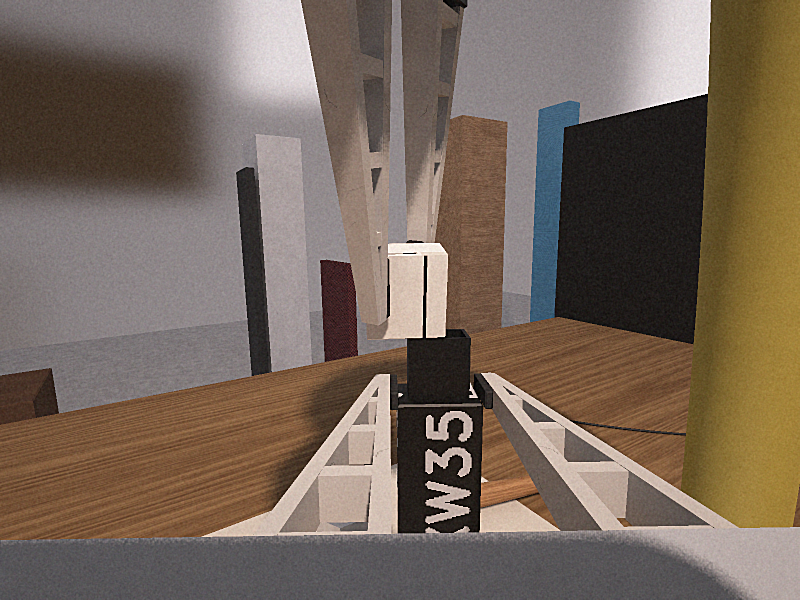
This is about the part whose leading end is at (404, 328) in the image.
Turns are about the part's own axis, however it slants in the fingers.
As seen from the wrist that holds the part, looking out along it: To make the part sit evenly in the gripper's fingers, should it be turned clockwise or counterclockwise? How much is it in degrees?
clockwise, 30.4°
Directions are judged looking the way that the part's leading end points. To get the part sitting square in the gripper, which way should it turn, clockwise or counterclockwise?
clockwise
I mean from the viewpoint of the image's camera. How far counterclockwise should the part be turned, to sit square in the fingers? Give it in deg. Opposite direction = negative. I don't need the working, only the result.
-30.4
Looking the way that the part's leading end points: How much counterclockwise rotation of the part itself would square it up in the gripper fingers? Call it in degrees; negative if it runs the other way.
-30.4
